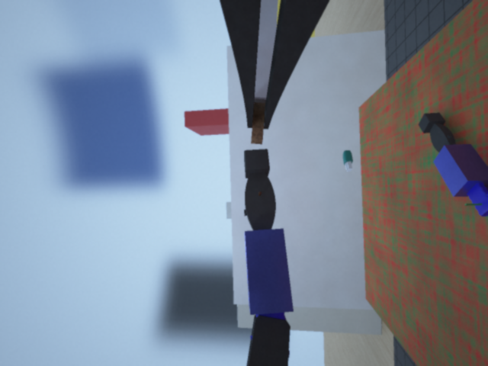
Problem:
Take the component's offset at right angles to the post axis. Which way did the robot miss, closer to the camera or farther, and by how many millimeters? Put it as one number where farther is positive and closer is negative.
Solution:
+2.0 mm
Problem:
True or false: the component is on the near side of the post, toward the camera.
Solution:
False
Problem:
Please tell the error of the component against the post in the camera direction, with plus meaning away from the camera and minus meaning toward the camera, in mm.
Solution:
+2.0 mm
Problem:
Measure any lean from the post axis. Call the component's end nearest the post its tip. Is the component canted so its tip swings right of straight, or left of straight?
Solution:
Left
